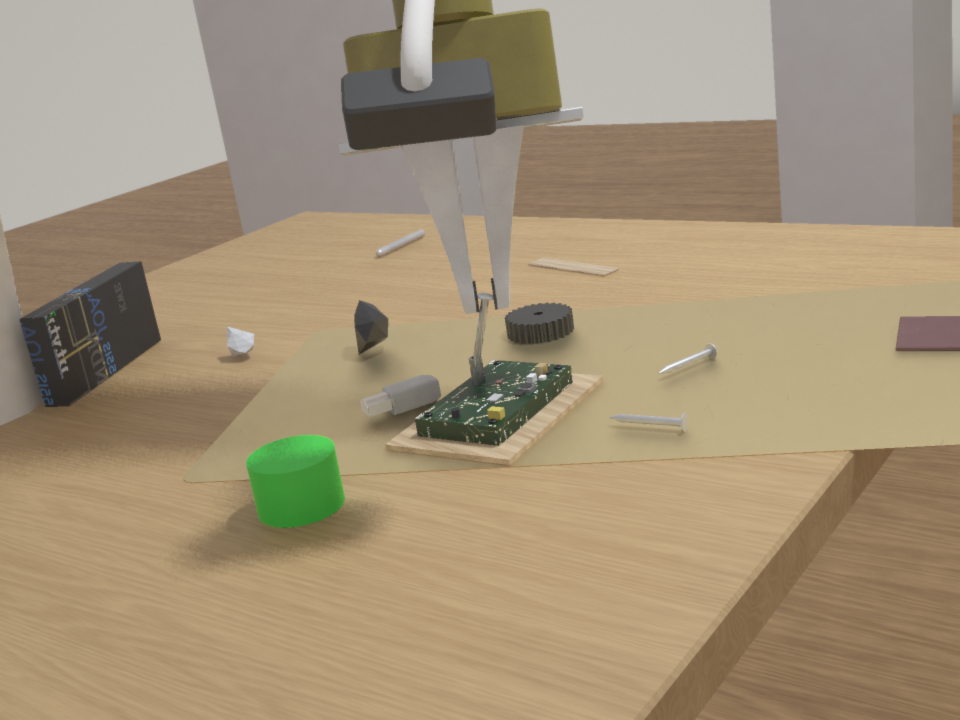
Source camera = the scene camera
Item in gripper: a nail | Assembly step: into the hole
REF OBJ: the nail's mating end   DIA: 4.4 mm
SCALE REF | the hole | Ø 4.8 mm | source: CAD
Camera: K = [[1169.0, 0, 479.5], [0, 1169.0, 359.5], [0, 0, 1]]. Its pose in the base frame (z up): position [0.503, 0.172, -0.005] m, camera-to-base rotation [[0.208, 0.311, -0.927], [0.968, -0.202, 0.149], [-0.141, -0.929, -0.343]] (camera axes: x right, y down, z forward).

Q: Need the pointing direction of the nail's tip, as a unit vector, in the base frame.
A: [-0.09, -0.26, -0.96]
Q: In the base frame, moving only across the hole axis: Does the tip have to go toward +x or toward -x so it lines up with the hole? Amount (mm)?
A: -x, 15.7 mm
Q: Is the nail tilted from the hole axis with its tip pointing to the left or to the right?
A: Left
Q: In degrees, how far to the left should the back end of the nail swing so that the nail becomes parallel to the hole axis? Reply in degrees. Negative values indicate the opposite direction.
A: +16
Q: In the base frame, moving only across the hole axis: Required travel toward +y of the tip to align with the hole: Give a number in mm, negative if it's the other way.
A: +3.0
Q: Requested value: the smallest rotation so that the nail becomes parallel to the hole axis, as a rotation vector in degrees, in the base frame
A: [15, -5, 0]
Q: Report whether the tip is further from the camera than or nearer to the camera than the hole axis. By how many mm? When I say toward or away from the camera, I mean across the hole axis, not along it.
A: Nearer, 15.9 mm
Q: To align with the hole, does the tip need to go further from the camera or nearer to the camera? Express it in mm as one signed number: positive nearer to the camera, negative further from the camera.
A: -15.9
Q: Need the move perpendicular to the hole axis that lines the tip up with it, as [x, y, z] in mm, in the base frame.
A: [-15.7, 3.0, 0.0]
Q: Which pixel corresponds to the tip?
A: (475, 366)
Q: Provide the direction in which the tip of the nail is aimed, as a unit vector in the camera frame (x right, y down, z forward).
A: [-0.13, 0.92, 0.37]
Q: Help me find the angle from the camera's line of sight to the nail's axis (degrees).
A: 68°
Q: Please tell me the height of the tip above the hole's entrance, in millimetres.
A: 0.2 mm
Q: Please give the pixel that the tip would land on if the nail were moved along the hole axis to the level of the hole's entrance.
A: (475, 367)
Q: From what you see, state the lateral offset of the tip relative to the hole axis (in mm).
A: 15.9 mm
